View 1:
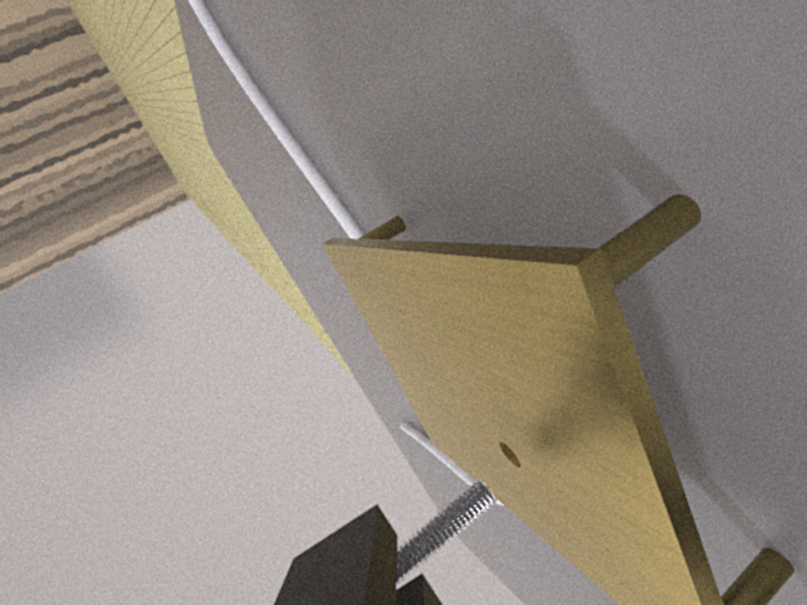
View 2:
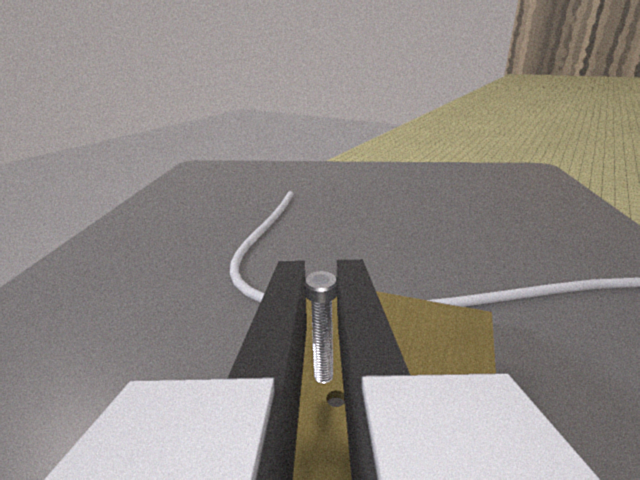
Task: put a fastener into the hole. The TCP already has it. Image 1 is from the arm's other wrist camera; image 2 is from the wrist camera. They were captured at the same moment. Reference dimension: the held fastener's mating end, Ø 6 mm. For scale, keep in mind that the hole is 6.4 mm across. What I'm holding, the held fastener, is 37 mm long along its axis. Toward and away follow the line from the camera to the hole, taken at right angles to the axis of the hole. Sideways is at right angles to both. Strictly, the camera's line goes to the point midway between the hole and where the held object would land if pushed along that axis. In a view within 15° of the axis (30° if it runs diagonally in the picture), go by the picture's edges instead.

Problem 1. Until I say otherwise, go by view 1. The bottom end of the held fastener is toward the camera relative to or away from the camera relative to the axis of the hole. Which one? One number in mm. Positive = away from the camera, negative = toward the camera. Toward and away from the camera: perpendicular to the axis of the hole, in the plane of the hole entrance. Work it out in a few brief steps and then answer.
View 1: tip at (487, 489), hole at (509, 454)
View 2: tip at (323, 376), hole at (336, 398)
Let g be the gap along the axis, d the offset away from view 1's camera, and s the offset downward in view 1
s ≈ 2.6 mm
In view 1 it looks 8.2 mm out along the axis: 0.96 g + 0.28 d = 8.2
In view 2 it looks 6.4 mm out along the axis: 0.63 g + 0.71 d - 0.32 s = 6.4
Solving: g = 7.5 mm, d = 3.5 mm
Answer: 3.5
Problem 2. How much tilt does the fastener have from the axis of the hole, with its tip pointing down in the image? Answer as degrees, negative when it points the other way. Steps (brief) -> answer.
Tip at (487, 489)
20 mm back along its center line: (411, 554)
If it were straight, that would be at (411, 554)
The difference has a component of 0.0 px up in the image
At about 5.54 px/mm, that's 0.0 / 5.54 = 0.0 mm
Its back end leans asin(0.0 / 20) = 0° that way
Answer: 0
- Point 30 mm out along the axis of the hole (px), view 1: (393, 551)
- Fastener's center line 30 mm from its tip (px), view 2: (321, 299)
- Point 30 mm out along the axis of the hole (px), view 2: (335, 325)
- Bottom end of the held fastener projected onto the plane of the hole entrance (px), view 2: (324, 392)
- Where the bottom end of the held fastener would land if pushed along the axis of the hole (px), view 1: (514, 467)
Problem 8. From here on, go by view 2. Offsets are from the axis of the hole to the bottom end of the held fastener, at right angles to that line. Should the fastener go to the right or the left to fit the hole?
It should go to the right.
